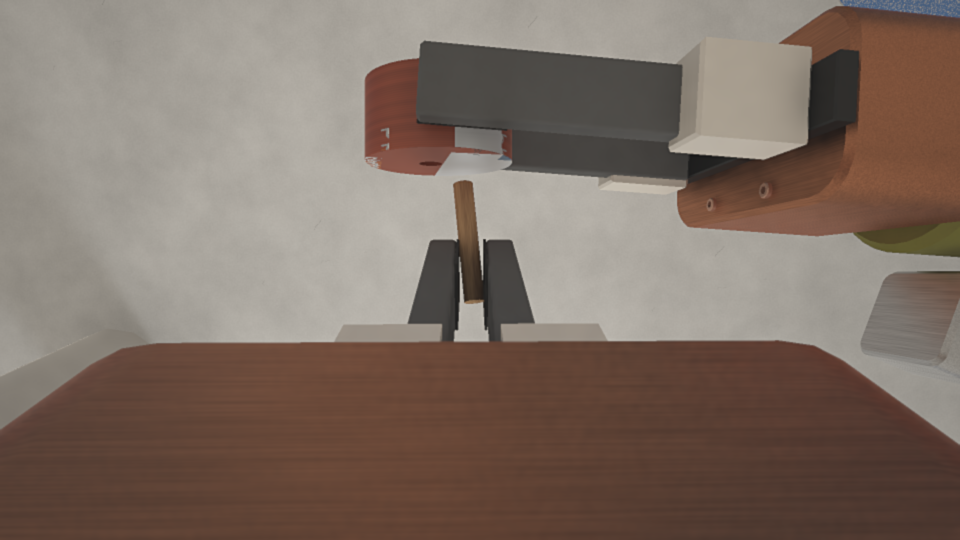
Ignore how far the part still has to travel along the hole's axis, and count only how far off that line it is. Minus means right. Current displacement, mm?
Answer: -11 mm
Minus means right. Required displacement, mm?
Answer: 11 mm
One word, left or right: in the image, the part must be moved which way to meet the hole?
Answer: left
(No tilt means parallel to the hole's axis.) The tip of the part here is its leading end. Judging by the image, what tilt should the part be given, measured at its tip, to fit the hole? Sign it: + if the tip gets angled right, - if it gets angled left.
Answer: 5°
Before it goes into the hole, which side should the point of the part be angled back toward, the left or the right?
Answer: It should be angled back toward the right.
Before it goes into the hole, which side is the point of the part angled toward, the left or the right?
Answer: It's angled toward the left.
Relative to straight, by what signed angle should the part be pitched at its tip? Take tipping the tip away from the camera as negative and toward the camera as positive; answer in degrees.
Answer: +14°
